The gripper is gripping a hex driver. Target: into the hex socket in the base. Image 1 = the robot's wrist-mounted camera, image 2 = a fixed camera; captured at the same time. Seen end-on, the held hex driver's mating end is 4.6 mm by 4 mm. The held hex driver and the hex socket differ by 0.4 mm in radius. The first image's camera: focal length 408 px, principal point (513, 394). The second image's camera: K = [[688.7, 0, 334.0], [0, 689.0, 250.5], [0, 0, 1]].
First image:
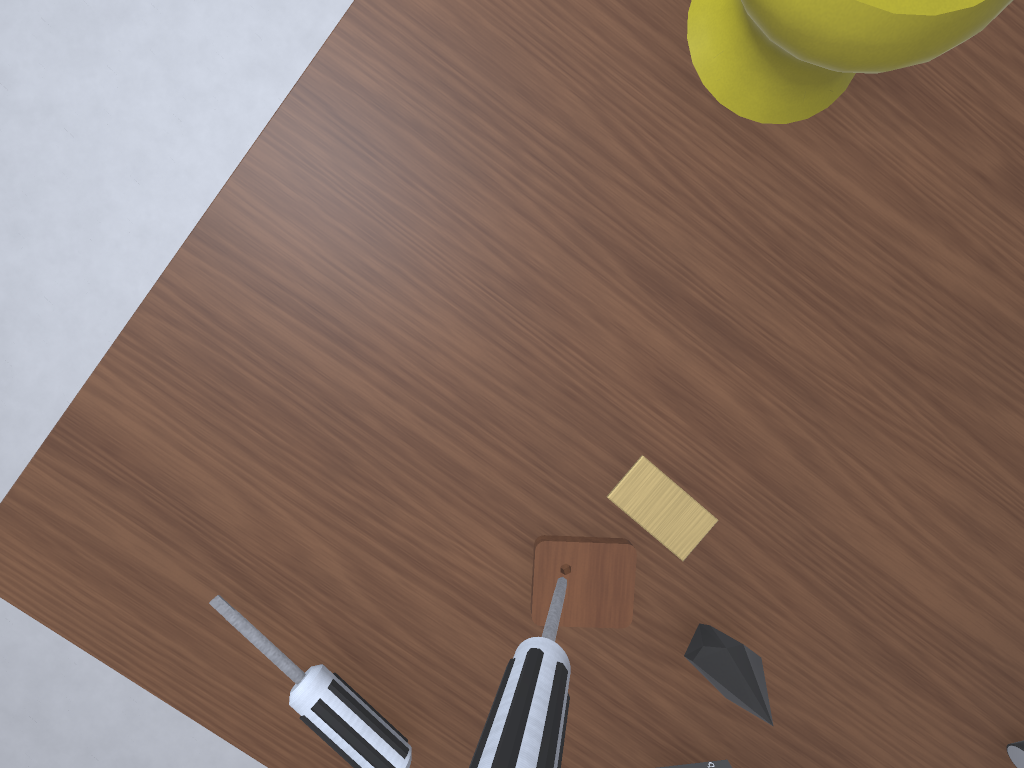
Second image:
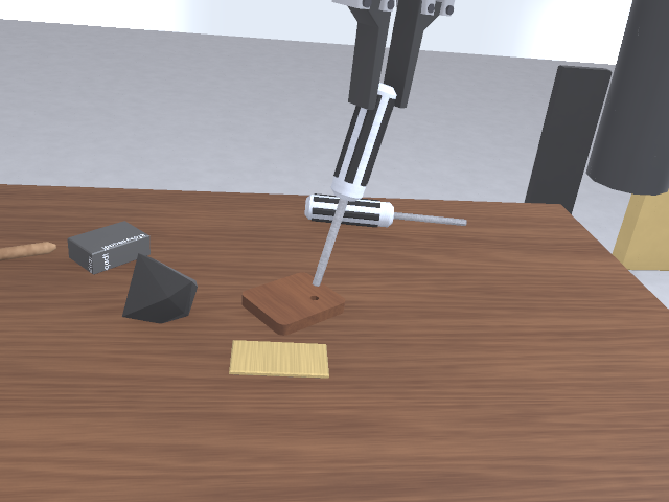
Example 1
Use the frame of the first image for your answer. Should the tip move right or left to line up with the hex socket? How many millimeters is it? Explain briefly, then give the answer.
Tip at (562, 581), hex socket at (565, 569)
Gap along the axis ≈ 6.5 mm
Pushed straight in, it lands at (560, 574)
Its miss has a component of 6.9 px left
Scale that way ≈ 2.21 px/mm
Offset = 6.9 / 2.21 = 3.1 mm
Answer: right, 3.1 mm

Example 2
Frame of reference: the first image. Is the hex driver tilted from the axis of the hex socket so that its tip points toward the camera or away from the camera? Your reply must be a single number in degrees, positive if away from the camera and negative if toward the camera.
6

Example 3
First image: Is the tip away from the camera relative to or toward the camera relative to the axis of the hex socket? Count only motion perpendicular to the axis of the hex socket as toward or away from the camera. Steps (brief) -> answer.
The first image: tip at (562, 581), hex socket at (565, 569)
The second image: tip at (315, 284), hex socket at (314, 298)
Let g be the gap along the axis, d the offset away from the first image's camera, and s the offset to the right in the first image
s ≈ -3.1 mm
In the first image it looks 4.2 mm out along the axis: 0.46 g + 0.89 d + 0.02 s = 4.2
In the second image it looks 7.3 mm out along the axis: 0.85 g + 0.23 d - 0.47 s = 7.3
Solving: g = 6.5 mm, d = 1.4 mm
Answer: away

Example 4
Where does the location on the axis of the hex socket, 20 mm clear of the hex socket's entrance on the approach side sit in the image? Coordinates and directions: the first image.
(573, 592)

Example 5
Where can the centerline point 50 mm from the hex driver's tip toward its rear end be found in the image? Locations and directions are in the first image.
(544, 654)

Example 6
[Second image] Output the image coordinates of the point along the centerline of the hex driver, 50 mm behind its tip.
(343, 201)

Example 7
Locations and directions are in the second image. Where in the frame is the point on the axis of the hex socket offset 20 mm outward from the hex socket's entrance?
(317, 266)

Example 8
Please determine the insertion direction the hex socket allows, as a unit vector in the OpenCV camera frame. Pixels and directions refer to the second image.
[-0.10, 0.88, 0.46]

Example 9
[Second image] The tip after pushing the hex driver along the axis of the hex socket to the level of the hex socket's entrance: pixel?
(314, 294)
